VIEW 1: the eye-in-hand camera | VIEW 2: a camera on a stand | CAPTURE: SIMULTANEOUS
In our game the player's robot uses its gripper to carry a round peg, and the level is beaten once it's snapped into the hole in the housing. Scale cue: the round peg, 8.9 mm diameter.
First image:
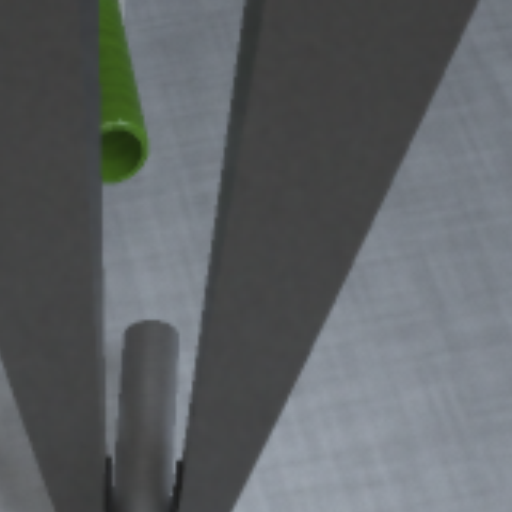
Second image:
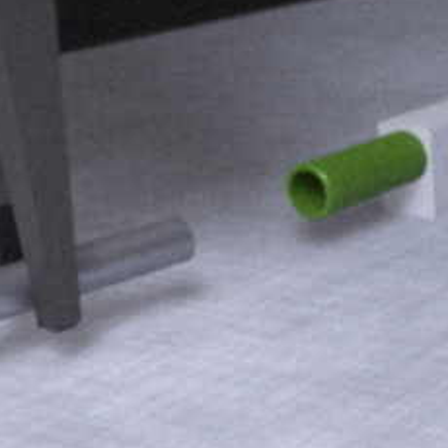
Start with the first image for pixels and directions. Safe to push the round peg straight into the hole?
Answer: No. Swing the round peg's tail end 12° to the right, pivoting on its leading end. Then push it straight in.
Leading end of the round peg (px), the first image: (151, 338)
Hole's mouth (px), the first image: (113, 155)
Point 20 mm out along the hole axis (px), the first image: (132, 247)
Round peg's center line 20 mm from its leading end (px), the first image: (144, 450)
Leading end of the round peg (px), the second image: (181, 238)
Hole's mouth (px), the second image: (307, 192)
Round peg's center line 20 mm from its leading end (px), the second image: (87, 267)
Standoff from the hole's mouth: 38.2 mm
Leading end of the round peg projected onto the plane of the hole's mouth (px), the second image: (308, 191)
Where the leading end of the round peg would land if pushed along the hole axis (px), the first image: (114, 154)
